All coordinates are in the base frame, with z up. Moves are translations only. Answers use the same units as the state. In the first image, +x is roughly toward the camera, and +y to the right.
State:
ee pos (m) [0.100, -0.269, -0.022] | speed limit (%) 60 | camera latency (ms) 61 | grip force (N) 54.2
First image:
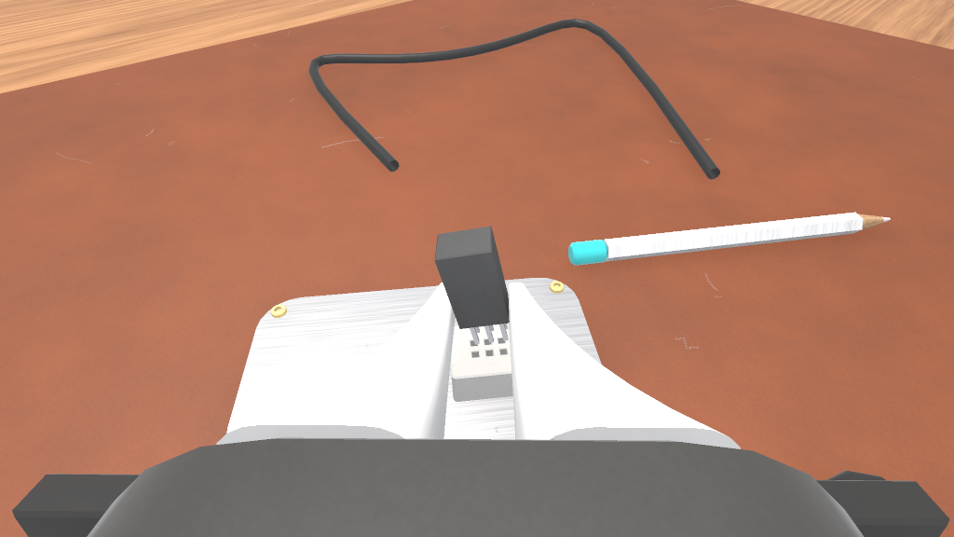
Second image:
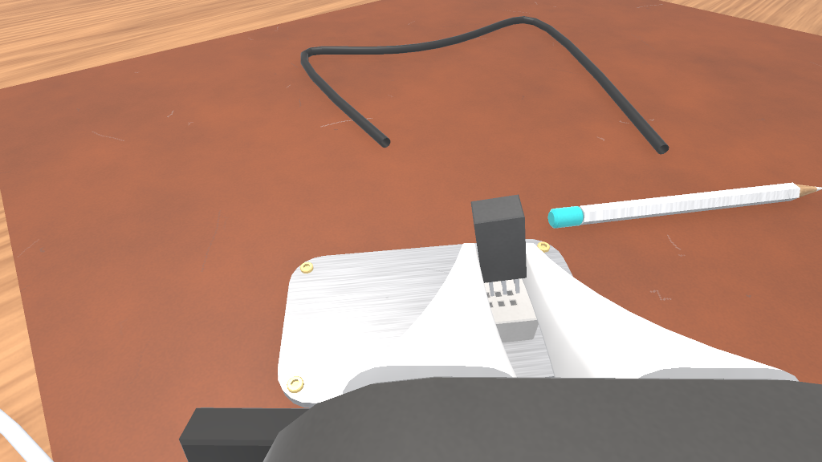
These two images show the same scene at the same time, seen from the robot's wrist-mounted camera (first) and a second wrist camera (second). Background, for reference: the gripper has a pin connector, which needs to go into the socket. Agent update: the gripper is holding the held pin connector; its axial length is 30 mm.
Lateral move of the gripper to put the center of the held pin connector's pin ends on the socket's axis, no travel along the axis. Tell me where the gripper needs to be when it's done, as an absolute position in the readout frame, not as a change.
[0.100, -0.270, -0.022]
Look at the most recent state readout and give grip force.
54.2 N
